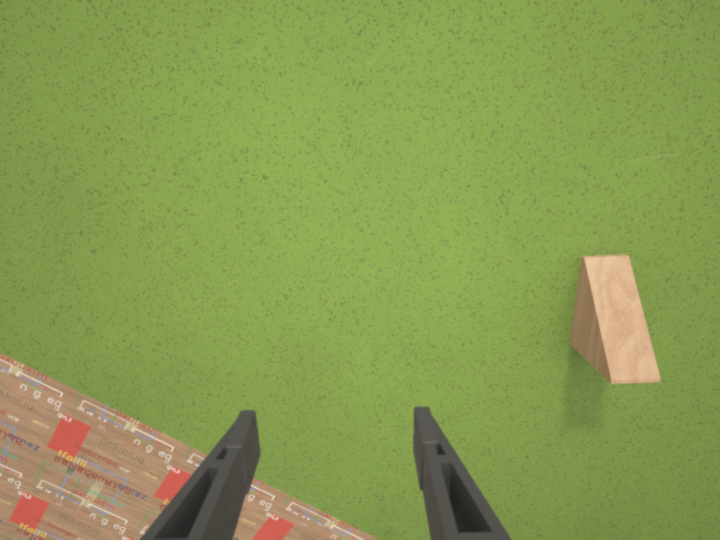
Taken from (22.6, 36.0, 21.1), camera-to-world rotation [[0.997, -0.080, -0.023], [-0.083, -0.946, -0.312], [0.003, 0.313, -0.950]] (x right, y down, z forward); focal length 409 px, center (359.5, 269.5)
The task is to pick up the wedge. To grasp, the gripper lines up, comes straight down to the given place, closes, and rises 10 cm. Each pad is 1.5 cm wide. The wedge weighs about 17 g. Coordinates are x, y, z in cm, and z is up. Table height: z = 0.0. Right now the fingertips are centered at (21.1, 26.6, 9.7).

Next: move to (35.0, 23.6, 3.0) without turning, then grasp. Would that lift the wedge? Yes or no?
Yes

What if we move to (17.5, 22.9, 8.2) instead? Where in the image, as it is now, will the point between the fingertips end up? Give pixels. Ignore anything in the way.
(258, 487)

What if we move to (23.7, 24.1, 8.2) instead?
(411, 451)
